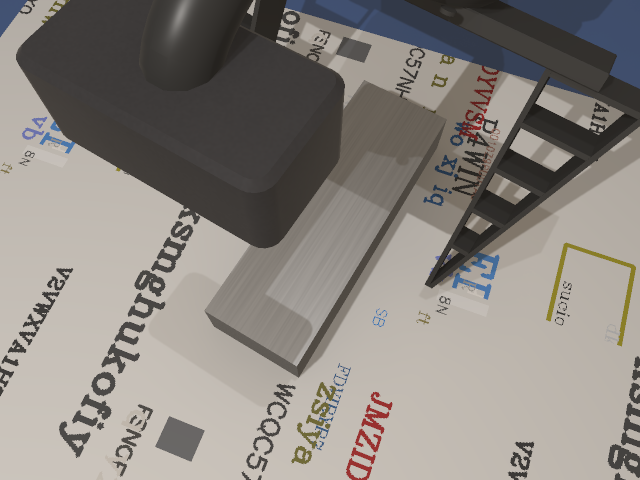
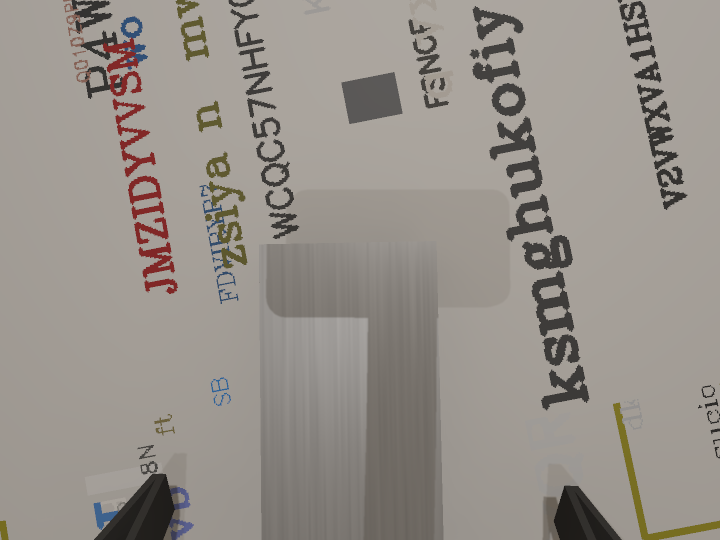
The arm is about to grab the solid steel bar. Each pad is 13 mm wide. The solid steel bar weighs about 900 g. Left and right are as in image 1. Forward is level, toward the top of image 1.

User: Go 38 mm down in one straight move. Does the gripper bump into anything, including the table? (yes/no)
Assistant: yes
